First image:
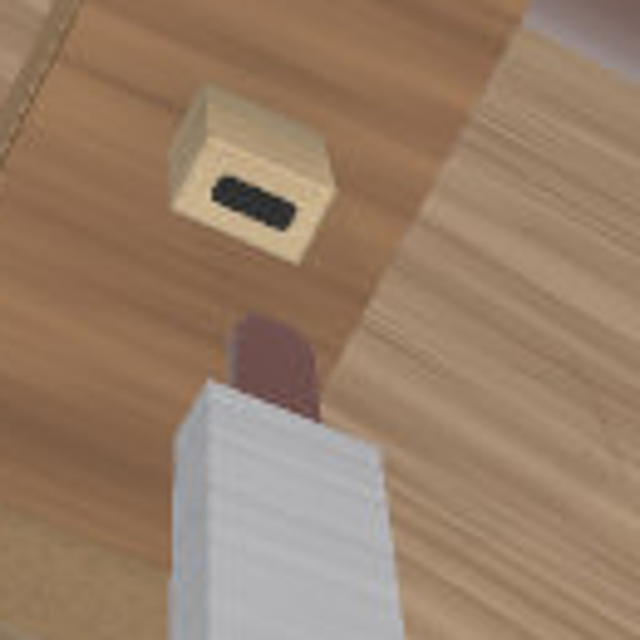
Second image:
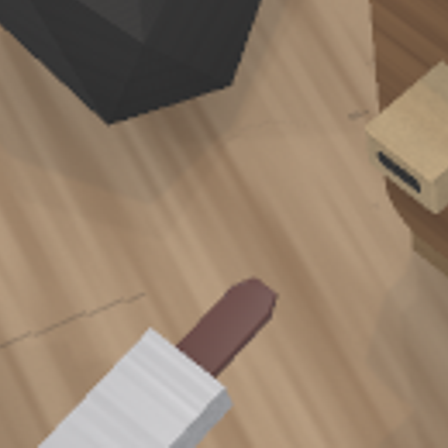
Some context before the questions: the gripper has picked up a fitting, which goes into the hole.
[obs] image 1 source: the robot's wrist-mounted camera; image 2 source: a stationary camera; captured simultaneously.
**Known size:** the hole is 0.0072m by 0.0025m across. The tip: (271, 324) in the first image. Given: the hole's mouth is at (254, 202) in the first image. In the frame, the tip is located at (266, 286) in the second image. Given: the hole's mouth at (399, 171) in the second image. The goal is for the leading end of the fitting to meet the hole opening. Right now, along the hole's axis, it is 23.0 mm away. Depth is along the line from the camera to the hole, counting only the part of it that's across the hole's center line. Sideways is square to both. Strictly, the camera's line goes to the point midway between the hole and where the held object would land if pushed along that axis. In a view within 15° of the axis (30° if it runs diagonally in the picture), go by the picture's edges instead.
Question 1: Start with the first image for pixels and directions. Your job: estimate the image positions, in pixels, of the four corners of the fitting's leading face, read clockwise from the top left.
(251, 310), (297, 329), (291, 339), (245, 320)
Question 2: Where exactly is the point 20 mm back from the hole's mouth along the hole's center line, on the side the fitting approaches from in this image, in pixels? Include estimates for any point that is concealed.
(270, 308)
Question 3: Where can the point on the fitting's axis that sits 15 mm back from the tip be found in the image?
(278, 460)
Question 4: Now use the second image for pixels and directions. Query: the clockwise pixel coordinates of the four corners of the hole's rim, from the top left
(378, 150), (419, 182), (420, 193), (379, 161)
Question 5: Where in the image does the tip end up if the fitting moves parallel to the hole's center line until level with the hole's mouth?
(398, 170)
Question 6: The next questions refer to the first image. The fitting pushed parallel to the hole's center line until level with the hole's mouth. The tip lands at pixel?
(253, 201)
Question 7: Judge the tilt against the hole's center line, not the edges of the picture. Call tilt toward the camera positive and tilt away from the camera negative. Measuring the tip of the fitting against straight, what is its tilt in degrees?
+8°
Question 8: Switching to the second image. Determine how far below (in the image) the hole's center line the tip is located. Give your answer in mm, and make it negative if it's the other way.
0
